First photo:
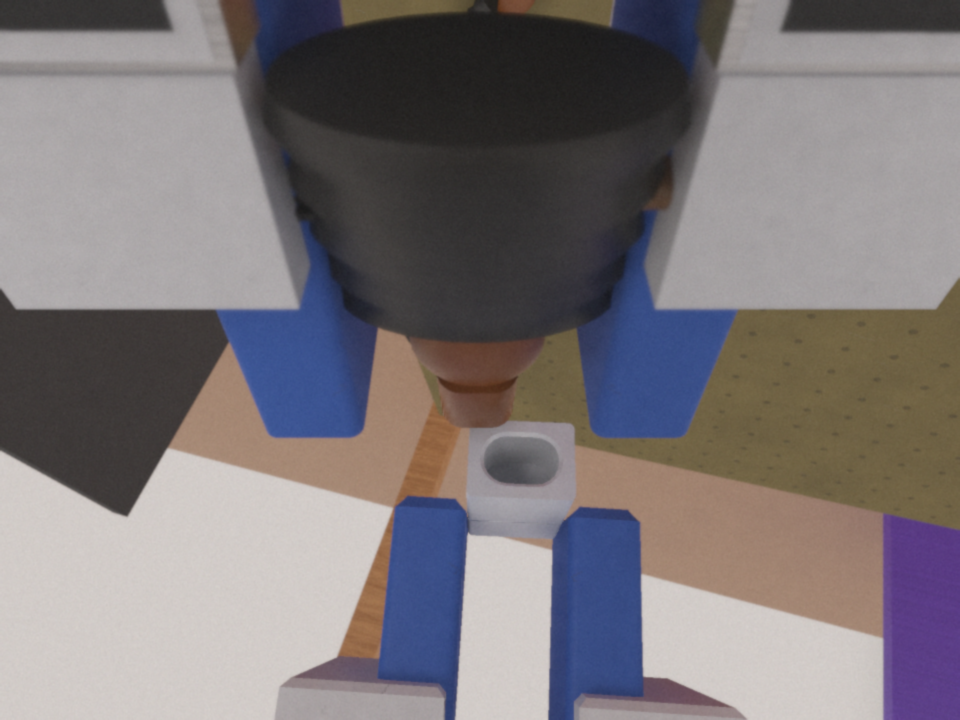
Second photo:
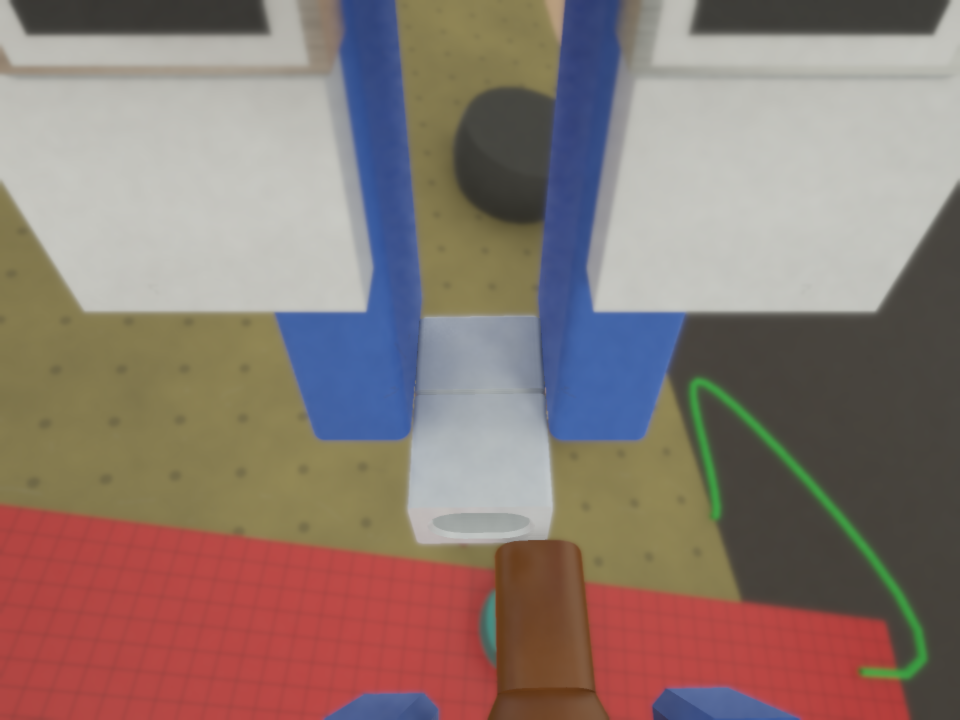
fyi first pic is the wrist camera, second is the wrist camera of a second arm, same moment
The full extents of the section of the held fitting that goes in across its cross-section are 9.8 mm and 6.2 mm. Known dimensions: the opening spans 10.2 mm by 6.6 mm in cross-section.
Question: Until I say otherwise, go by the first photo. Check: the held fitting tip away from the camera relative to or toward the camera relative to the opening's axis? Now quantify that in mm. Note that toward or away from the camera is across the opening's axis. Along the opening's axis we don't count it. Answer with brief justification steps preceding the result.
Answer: The first photo: tip at (477, 407), opening at (521, 458)
The second photo: tip at (537, 550), opening at (481, 526)
Let g be the gap along the axis, d the offset away from the first photo's camera, and s the offset to the right in the first photo
s ≈ -6.7 mm
In the first photo it looks 5.6 mm out along the axis: 0.33 g + 0.94 d + 0.11 s = 5.6
In the second photo it looks 2.7 mm out along the axis: 0.94 g + 0.34 d - 0.02 s = 2.7
Solving: g = 0.3 mm, d = 6.6 mm
=> 6.6 mm away
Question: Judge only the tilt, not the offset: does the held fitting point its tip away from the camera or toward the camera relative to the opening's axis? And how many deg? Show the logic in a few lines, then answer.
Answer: If it were straight, the held fitting would be seen about 23° from end-on
It's seen about 18° from end-on
Its back end leans 23 - 18 = 5° toward the camera, so its tip points away from the camera
=> 5° away
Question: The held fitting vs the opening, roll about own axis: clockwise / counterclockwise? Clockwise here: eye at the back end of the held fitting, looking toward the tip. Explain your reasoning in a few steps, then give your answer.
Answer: Across its tip, its midline runs from (444, 407) to (510, 407)
Matched to the opening, that would run from (444, 406) to (510, 408)
So it's rolled about 2° counterclockwise
=> counterclockwise
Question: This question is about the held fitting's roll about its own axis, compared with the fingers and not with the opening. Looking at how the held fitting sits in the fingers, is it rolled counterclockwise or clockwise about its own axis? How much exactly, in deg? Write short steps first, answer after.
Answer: Across its tip, its midline runs from (444, 407) to (510, 407)
Square in the fingers, that would run from (444, 407) to (510, 407)
So it's rolled about 0°
=> 0°
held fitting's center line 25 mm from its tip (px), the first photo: (477, 332)
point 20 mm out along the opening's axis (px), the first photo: (533, 398)
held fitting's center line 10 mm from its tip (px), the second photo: (543, 644)
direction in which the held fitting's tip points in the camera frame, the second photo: [0.00, -0.78, 0.63]
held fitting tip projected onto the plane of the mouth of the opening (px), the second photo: (537, 547)
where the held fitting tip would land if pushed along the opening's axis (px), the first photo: (477, 408)
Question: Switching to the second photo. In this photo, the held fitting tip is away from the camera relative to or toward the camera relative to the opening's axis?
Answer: away
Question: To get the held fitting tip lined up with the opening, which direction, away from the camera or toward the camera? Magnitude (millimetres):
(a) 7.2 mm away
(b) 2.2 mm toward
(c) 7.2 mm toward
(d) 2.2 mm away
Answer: c
